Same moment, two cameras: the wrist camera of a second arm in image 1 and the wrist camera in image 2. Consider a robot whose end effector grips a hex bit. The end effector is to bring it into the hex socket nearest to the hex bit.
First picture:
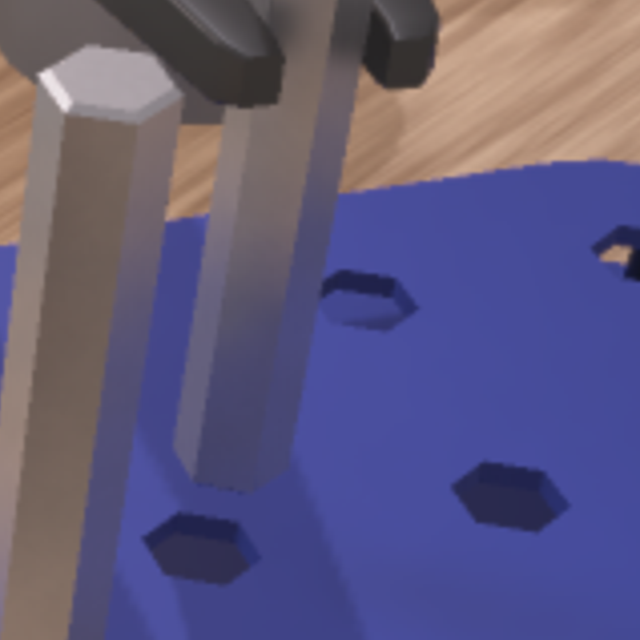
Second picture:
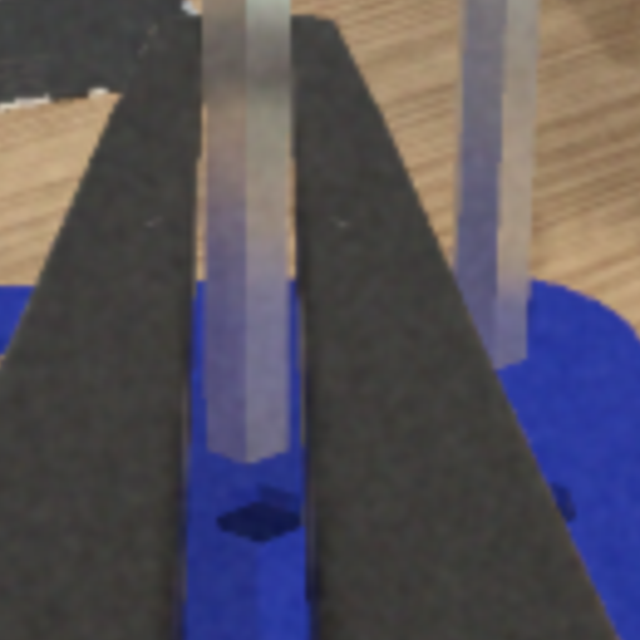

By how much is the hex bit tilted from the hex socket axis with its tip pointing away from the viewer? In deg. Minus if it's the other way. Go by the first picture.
0
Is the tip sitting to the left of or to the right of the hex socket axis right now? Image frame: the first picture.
right
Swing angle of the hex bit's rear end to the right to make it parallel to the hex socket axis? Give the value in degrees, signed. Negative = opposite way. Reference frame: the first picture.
0
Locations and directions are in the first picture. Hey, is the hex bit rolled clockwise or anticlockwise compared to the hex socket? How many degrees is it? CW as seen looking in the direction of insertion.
3° clockwise
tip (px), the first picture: [229, 463]
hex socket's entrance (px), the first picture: [201, 548]
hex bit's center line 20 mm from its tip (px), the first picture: [271, 211]
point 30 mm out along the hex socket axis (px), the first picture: [263, 173]
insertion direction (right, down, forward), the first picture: [0.01, 0.76, 0.65]
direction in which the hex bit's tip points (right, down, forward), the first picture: [0.01, 0.76, 0.65]
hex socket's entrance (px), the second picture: [259, 512]
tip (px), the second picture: [246, 440]
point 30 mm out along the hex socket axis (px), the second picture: [259, 184]
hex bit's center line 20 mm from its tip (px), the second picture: [246, 220]
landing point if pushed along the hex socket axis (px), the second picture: [247, 513]
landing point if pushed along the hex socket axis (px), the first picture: [215, 544]
